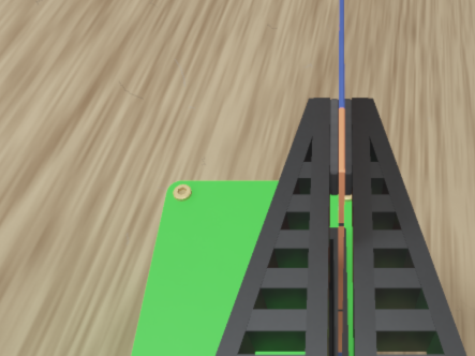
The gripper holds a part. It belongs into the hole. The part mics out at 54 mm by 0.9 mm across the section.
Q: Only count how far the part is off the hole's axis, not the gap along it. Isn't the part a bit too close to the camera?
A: No

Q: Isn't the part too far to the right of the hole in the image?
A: Yes

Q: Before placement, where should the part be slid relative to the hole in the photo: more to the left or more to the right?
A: It should be slid more to the left.

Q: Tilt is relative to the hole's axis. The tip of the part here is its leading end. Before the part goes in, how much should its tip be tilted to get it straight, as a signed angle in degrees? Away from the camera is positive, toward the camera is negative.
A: -2°

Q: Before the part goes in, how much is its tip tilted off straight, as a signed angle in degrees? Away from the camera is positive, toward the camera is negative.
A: +2°

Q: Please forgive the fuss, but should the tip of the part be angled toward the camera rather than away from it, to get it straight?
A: Yes
